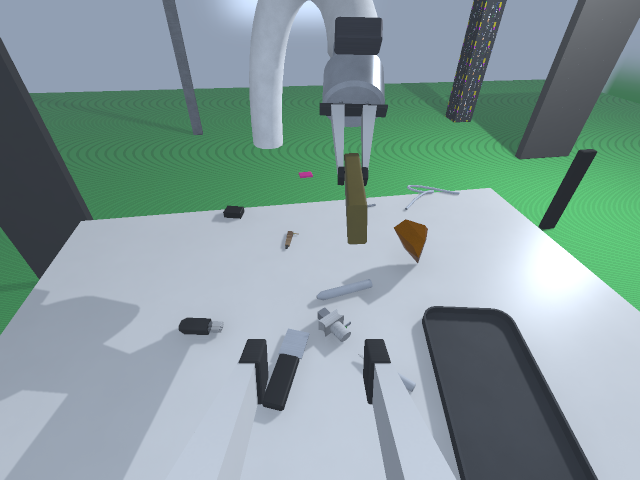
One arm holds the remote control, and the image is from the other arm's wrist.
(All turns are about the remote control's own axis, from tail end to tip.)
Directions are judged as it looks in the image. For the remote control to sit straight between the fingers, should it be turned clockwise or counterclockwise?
clockwise

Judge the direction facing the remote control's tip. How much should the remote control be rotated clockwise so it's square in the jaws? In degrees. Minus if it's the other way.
4

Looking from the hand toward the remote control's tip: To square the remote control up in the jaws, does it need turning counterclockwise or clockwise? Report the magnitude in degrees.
4° counterclockwise

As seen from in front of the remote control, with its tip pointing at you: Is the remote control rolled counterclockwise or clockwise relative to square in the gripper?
counterclockwise
